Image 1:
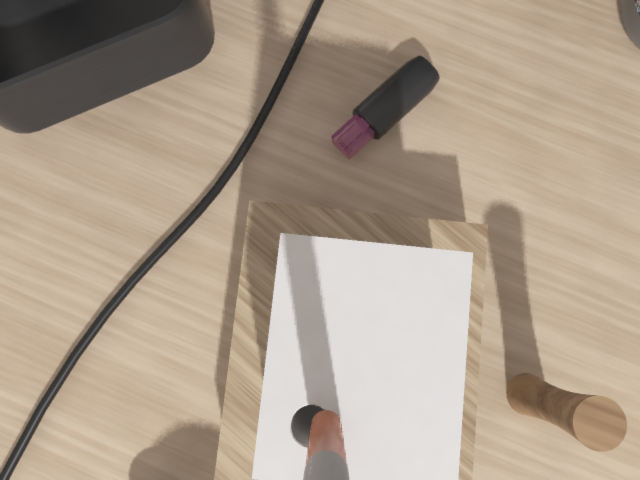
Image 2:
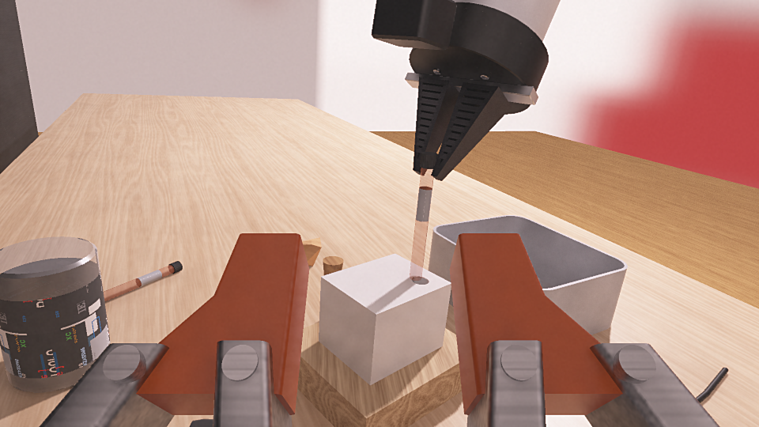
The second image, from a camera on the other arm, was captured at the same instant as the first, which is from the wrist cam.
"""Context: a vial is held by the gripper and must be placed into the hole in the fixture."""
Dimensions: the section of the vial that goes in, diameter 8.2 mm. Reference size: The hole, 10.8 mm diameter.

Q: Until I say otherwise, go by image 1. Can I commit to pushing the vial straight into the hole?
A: Not yet. Shift the vial 4.1 mm left. Then guide it straight in.
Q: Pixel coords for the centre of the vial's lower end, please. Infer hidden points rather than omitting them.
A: (326, 425)
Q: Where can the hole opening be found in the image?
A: (311, 425)
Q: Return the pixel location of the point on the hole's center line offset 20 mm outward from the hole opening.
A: (308, 444)
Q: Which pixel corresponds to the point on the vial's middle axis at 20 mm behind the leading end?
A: (326, 444)
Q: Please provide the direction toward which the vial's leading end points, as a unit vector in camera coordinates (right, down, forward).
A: [0.00, 0.13, 0.99]
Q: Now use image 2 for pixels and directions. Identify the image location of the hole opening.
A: (420, 280)
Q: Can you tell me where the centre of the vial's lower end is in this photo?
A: (415, 278)
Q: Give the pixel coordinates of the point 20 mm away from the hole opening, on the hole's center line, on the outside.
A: (423, 252)
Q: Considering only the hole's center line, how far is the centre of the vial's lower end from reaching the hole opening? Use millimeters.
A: 0.2 mm
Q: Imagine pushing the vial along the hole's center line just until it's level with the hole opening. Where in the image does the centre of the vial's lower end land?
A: (415, 278)
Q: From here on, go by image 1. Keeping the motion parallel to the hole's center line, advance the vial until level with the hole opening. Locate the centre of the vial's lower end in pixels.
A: (326, 425)
